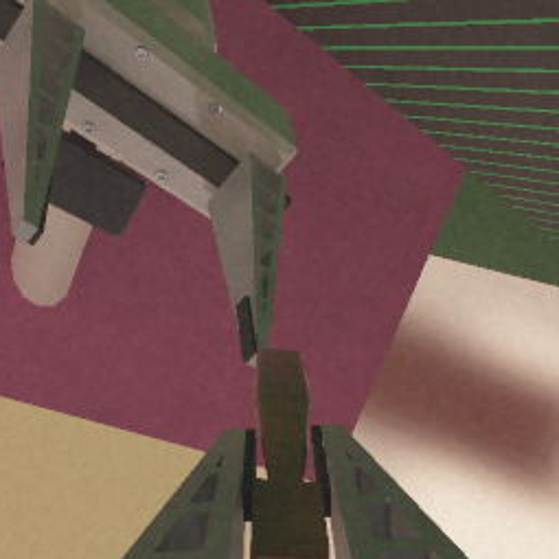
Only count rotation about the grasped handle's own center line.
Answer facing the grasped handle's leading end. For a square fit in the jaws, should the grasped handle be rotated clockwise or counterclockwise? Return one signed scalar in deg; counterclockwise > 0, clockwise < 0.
-7
